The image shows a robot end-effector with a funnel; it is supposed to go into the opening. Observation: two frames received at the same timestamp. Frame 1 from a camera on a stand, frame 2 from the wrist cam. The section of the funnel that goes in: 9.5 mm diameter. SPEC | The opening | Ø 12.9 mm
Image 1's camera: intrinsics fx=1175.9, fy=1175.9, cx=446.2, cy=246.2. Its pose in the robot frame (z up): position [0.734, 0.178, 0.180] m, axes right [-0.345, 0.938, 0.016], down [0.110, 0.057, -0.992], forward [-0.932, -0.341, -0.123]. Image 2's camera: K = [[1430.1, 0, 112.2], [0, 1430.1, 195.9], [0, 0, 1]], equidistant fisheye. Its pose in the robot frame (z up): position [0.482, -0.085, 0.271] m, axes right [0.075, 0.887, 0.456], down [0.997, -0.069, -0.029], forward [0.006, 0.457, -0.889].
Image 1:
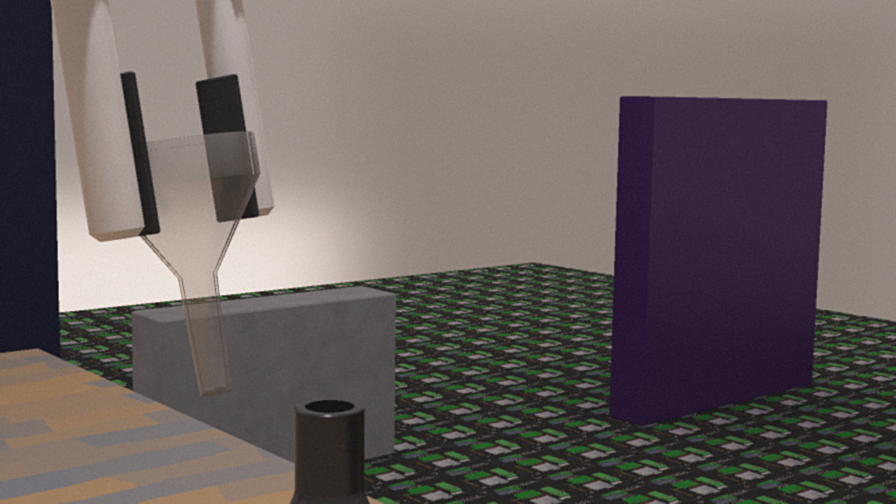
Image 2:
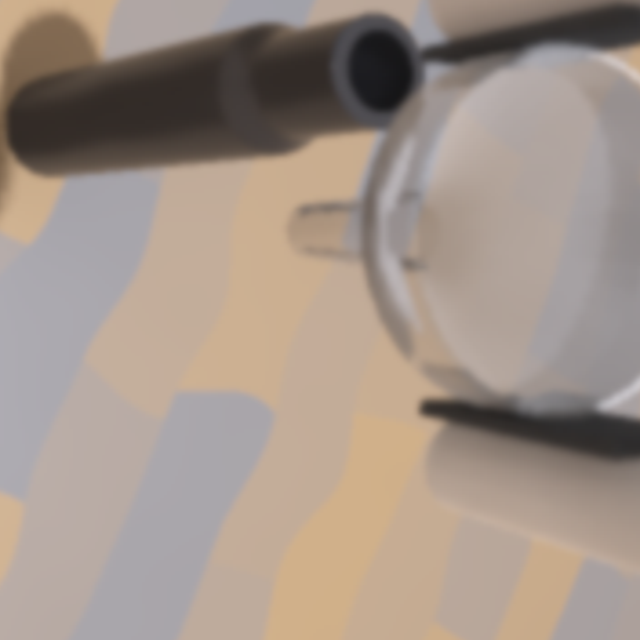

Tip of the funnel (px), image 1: [216, 392]
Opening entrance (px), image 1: [329, 406]
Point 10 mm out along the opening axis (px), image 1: [329, 368]
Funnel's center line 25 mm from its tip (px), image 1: [200, 292]
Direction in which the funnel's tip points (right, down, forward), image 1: [0.14, 0.99, 0.06]
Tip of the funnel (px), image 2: [310, 230]
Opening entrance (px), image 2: [381, 70]
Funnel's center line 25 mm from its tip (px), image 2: [397, 231]
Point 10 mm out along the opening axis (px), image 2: [423, 63]
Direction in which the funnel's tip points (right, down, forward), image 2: [-0.30, 0.02, 0.95]
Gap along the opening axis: 6.7 mm
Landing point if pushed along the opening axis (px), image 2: [283, 231]
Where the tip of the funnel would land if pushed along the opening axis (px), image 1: [216, 419]

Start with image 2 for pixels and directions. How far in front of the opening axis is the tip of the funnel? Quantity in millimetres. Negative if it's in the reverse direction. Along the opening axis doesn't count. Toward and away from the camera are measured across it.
20.5

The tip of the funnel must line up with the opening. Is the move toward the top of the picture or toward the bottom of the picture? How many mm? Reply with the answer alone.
Up, 21.9 mm

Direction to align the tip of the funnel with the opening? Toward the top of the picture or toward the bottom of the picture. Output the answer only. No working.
Up

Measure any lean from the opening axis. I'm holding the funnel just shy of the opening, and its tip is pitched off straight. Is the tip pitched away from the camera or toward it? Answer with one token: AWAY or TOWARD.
AWAY

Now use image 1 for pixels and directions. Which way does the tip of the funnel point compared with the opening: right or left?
Right

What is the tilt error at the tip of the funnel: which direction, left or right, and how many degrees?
Right, 8.6°
